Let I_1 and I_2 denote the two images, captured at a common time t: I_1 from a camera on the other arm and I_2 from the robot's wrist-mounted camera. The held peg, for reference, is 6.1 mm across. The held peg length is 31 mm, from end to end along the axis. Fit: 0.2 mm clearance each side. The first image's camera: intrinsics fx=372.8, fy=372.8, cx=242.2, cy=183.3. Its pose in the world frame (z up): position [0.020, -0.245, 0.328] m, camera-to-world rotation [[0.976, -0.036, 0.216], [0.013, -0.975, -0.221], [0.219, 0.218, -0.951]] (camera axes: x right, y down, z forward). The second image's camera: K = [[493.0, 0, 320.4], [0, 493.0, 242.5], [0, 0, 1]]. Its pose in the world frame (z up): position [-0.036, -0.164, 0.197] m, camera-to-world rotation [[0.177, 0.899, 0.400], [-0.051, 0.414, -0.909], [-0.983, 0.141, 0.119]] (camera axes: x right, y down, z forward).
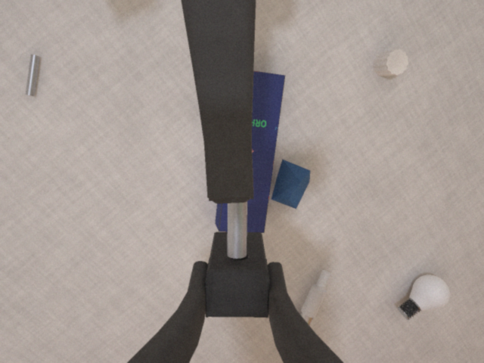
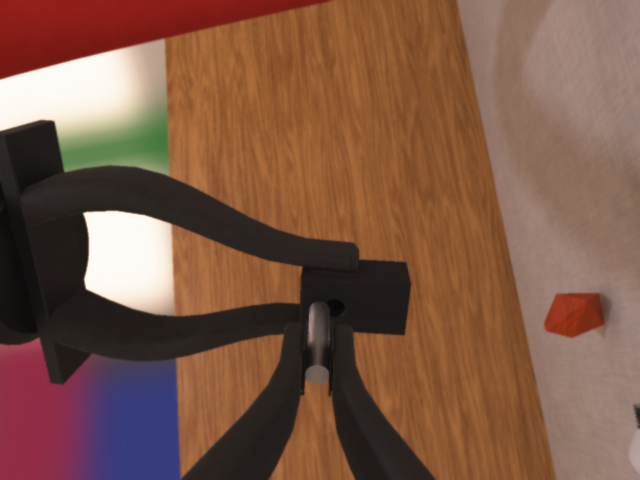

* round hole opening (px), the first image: (239, 255)
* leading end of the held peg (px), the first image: (236, 254)
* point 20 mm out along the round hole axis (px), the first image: (239, 198)
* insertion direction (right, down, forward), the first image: [-0.01, 0.97, 0.23]
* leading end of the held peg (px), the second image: (319, 309)
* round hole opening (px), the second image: (334, 308)
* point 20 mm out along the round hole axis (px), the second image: (332, 347)
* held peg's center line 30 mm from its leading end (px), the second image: (317, 373)
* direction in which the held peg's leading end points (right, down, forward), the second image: [0.02, -0.42, 0.91]
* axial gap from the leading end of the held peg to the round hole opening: 2.4 mm
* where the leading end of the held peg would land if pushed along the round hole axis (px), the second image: (319, 305)
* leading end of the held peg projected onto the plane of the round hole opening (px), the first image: (236, 261)
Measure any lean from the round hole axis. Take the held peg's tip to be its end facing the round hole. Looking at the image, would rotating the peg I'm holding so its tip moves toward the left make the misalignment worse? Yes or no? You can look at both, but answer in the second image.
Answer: Yes
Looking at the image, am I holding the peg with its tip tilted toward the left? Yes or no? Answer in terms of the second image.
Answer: Yes
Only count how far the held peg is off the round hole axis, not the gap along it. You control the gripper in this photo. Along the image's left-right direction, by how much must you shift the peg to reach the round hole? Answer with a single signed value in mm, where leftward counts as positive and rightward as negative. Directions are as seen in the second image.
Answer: -4.7 mm
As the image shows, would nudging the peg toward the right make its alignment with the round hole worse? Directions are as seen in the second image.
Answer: No
